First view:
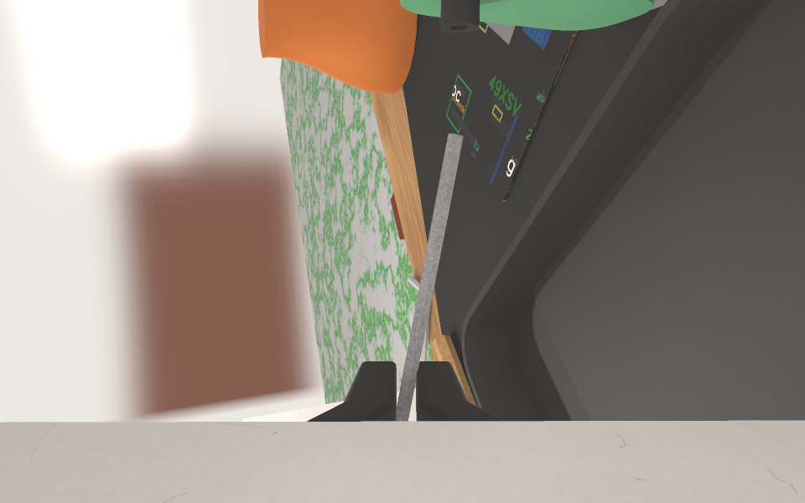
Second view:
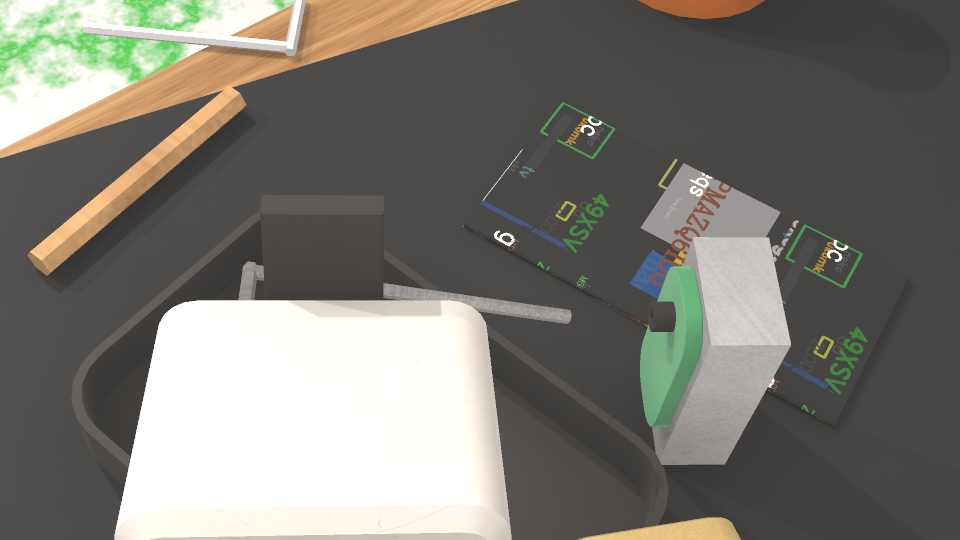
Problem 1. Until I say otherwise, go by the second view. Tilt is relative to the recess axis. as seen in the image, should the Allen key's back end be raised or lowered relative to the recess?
it should be lowered.

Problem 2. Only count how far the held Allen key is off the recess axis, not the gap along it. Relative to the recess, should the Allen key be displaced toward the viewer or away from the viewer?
Away from the viewer

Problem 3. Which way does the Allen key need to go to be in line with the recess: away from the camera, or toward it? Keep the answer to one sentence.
It needs to go away from the camera.

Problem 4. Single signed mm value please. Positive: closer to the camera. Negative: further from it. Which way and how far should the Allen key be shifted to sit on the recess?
-1

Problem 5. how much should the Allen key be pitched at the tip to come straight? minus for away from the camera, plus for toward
+6°
